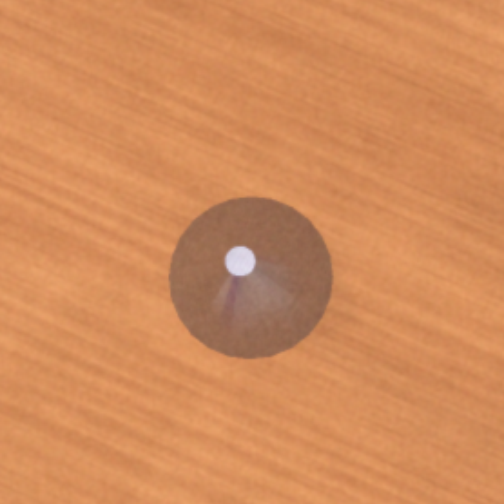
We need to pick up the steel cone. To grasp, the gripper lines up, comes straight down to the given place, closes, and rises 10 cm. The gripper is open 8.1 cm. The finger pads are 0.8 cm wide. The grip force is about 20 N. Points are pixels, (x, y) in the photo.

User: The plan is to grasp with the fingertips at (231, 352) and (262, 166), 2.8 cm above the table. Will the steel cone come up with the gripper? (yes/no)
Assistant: no
